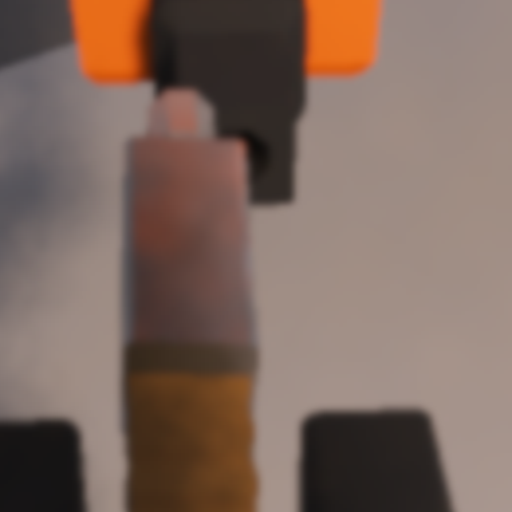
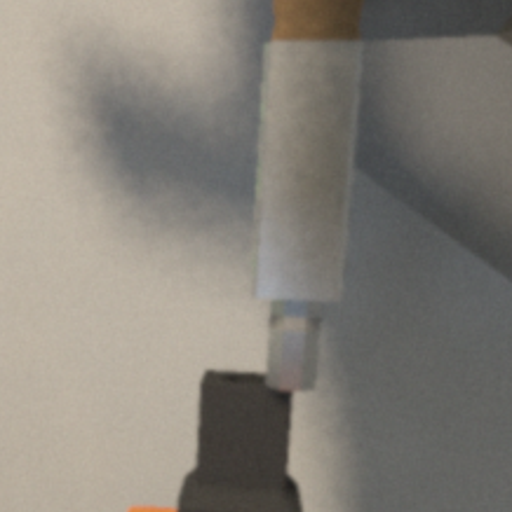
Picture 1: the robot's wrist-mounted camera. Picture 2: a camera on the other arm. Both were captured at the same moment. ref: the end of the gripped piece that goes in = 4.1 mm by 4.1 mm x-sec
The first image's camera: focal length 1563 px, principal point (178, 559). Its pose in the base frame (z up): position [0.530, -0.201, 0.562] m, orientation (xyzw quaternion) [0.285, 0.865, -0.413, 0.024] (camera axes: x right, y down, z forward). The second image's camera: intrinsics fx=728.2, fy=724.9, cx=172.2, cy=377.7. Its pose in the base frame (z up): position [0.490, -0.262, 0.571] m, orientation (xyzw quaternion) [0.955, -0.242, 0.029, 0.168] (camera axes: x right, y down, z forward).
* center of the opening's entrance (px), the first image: (236, 158)
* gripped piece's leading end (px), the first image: (179, 117)
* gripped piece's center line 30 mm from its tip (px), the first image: (190, 446)
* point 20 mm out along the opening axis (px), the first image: (252, 372)
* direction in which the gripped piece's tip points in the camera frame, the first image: [-0.02, -0.74, 0.67]
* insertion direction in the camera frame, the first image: [-0.02, -0.77, 0.63]
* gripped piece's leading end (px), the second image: (290, 385)
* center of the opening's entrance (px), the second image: (246, 378)
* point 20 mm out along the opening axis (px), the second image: (260, 143)
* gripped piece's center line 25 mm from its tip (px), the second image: (313, 64)
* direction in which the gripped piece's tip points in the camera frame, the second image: [-0.03, 0.98, 0.22]
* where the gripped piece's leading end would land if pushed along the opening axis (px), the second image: (290, 388)
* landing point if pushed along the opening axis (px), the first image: (179, 115)
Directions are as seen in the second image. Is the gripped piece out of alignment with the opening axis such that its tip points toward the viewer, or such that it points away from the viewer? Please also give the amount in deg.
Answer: away, 2 deg
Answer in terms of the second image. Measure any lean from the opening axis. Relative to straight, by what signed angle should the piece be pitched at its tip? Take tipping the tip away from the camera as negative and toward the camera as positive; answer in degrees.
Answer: +2°
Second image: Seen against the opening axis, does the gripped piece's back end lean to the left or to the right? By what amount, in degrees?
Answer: 0 deg
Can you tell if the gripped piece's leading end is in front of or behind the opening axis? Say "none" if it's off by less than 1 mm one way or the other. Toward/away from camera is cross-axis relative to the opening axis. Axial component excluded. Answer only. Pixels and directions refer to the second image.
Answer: in front
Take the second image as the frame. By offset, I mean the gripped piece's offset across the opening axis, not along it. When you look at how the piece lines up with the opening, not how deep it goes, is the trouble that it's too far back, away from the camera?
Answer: No
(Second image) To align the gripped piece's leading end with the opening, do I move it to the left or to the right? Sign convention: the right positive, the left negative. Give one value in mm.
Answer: -3.8
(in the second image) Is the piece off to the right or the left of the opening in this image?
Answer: The right
